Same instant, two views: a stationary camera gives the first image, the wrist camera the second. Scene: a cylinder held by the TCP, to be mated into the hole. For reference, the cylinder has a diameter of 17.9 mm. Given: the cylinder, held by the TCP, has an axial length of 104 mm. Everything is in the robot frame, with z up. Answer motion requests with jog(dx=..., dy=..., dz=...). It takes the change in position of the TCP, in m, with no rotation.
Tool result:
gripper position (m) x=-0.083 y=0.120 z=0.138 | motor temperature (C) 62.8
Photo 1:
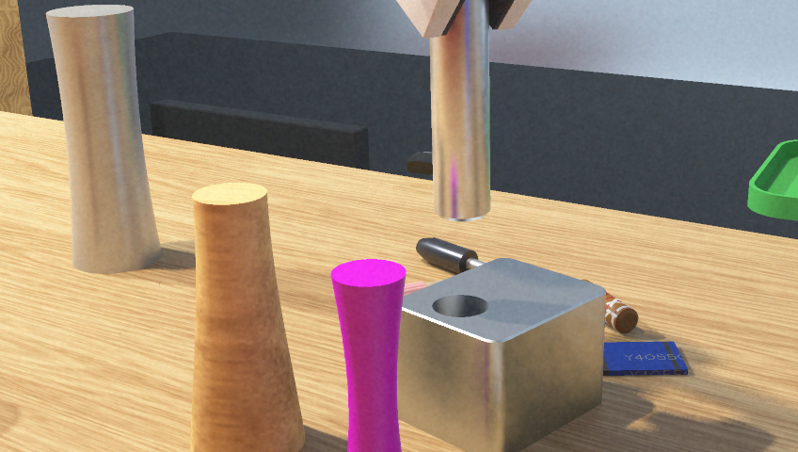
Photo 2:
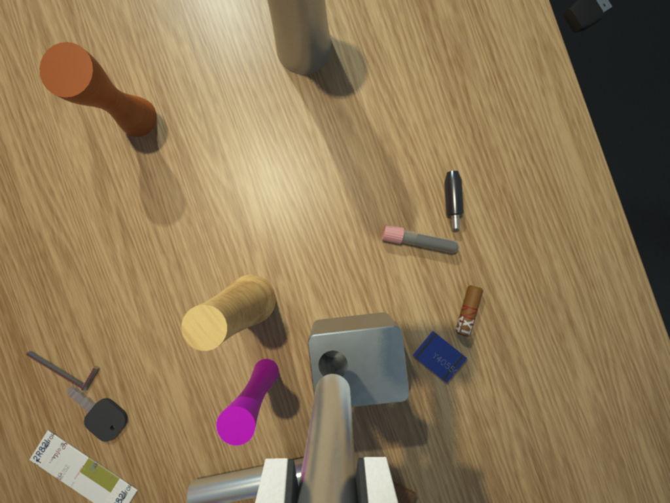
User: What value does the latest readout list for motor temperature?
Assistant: 62.8 C

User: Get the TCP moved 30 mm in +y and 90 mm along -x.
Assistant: jog(dx=-0.090, dy=0.030, dz=0.000)

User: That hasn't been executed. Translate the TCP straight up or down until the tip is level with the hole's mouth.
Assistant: jog(dx=0.000, dy=0.000, dz=-0.032)
